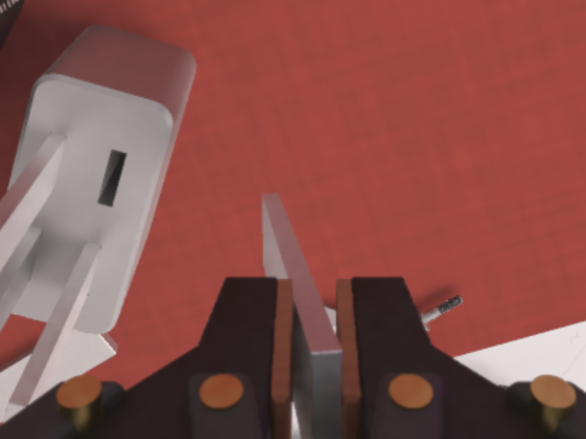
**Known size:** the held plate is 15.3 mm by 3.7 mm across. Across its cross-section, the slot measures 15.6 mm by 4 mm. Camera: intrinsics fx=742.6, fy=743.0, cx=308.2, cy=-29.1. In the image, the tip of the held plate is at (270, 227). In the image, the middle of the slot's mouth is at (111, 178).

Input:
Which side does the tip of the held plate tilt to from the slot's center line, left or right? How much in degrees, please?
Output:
2° left
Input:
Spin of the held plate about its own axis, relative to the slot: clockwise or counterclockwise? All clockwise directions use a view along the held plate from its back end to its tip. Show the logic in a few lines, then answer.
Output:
Across its tip, its midline runs from (262, 228) to (278, 227)
Matched to the slot, that would run from (262, 225) to (278, 229)
So it's rolled about 17° counterclockwise
Answer: counterclockwise
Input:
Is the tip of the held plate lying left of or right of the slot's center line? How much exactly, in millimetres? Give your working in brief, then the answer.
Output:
Tip at (270, 227), slot at (111, 178)
Gap along the axis ≈ 18.0 mm
Pushed straight in, it lands at (274, 186)
Its miss has a component of 158.0 px right
Scale that way ≈ 4.01 px/mm
Offset = 158.0 / 4.01 = 39.4 mm
Answer: 39.4 mm right
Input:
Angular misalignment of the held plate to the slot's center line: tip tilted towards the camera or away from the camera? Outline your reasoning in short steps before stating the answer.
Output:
Tip at (270, 227)
50 mm back along its center line: (294, 307)
If it were straight, that would be at (255, 404)
The difference has a component of 90.4 px towards the camera
At about 5.35 px/mm, that's 90.4 / 5.35 = 16.9 mm
Its back end leans asin(16.9 / 50) = 20° that way, so its tip points away from the camera
Answer: away
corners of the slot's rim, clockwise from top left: (111, 149), (127, 153), (112, 207), (96, 203)
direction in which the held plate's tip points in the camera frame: [-0.13, 0.08, 0.99]
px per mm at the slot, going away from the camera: 3.6
